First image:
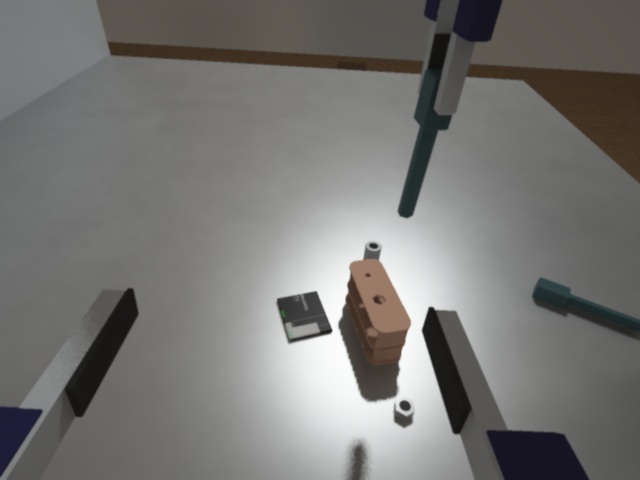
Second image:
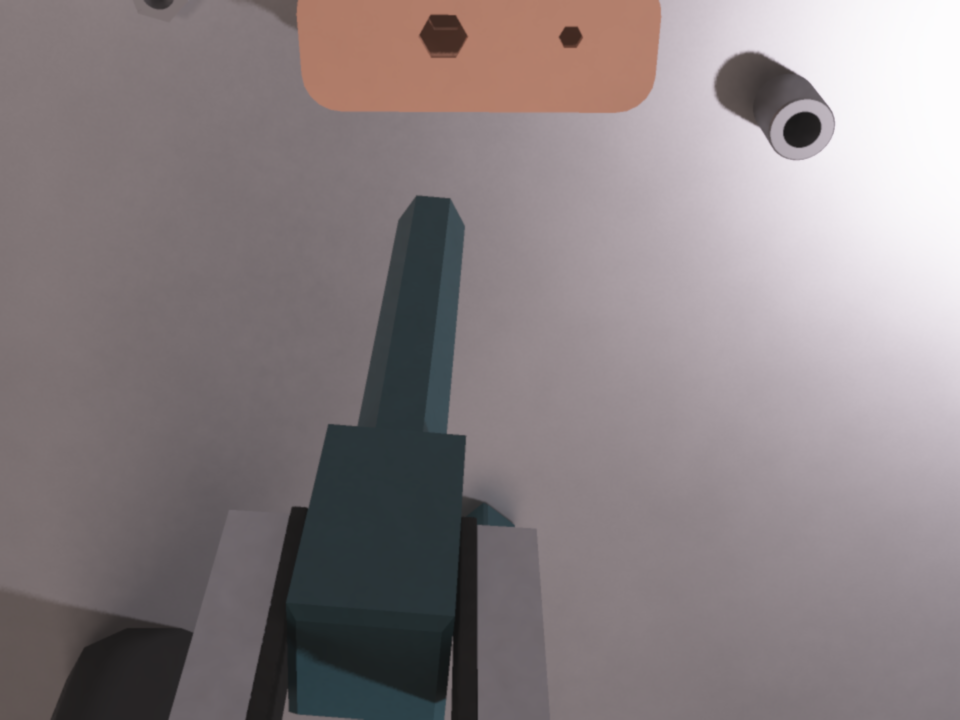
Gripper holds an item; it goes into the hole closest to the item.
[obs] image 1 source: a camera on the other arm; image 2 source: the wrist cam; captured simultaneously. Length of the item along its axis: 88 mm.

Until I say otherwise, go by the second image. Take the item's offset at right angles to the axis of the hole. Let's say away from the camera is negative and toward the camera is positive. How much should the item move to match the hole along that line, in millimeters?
+5.3 mm
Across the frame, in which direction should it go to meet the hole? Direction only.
left
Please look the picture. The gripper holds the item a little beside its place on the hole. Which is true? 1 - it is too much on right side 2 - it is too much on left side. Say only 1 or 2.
1
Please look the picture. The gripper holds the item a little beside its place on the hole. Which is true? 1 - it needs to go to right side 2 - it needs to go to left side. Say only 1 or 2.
2
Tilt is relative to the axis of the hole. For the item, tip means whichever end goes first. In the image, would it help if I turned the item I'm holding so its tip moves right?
No
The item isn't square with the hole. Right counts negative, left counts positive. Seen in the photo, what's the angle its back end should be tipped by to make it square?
-2°
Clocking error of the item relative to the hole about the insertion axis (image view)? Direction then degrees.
CW 4 deg
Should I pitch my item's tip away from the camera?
Yes.
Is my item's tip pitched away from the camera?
No.
